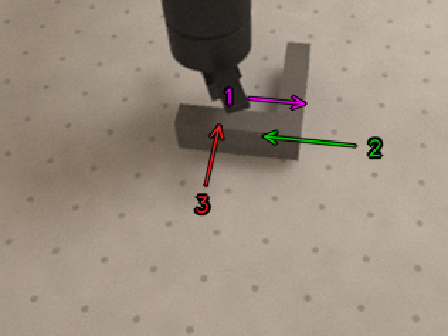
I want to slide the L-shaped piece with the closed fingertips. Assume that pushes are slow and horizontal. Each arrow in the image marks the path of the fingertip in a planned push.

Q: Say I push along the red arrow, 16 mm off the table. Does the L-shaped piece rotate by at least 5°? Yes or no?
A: Yes

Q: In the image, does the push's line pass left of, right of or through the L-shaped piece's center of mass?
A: Left of it

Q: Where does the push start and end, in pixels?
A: From [205, 185] to [219, 126]
